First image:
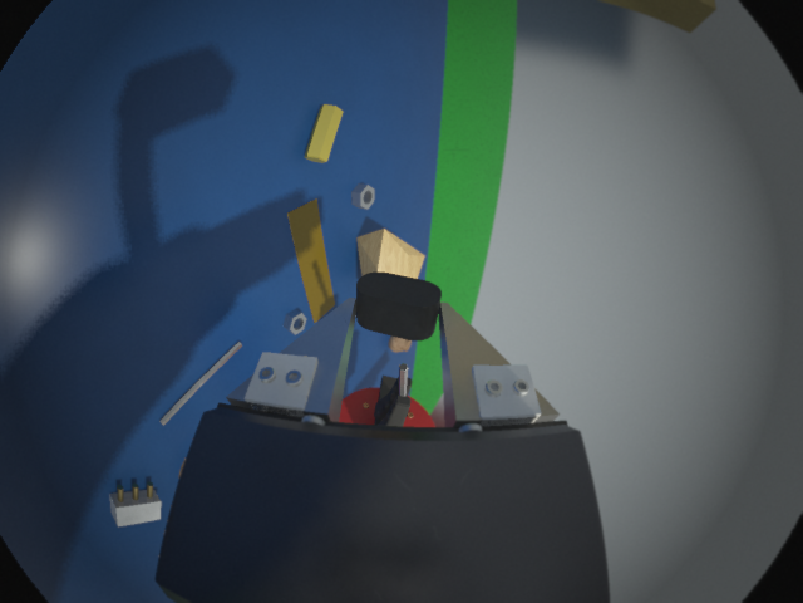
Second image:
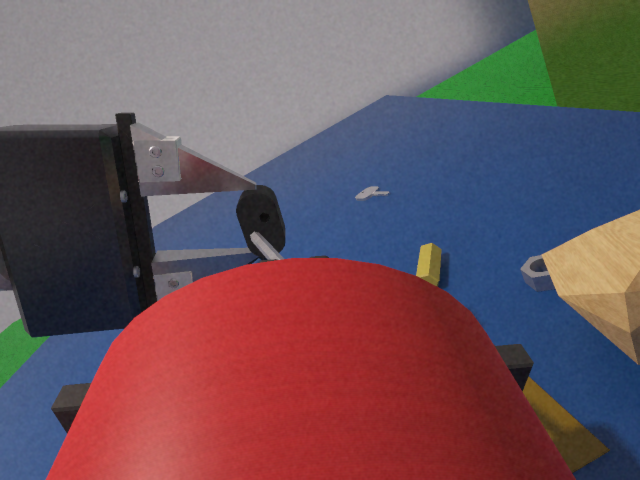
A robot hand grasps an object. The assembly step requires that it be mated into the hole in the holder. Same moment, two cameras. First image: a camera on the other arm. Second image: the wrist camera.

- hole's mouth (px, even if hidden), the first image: (406, 320)
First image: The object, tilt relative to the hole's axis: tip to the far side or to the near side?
near side
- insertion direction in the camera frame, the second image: [-0.09, -0.37, 0.92]
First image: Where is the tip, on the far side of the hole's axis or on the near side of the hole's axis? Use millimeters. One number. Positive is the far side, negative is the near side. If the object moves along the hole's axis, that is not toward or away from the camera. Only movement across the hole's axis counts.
-2.6
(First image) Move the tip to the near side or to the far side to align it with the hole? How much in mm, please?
far side, 2.6 mm
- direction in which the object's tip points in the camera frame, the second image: [-0.40, -0.29, 0.87]
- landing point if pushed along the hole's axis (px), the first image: (408, 324)
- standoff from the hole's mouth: 24.8 mm
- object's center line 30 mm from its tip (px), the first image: (402, 388)
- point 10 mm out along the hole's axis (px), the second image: (263, 225)
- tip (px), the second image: (255, 236)
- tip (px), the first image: (403, 366)
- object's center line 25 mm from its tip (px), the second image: (273, 257)
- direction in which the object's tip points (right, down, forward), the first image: [-0.01, -0.60, -0.80]
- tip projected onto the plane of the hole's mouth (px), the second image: (258, 216)
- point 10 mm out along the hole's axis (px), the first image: (404, 338)
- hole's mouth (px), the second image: (264, 217)
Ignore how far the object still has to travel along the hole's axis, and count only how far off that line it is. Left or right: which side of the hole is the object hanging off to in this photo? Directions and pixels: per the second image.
left
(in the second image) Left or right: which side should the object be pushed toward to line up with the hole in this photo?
right
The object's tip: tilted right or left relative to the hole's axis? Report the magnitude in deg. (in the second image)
left, 17.5°
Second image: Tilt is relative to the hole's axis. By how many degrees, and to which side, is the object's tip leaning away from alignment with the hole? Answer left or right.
17.5 degrees, left
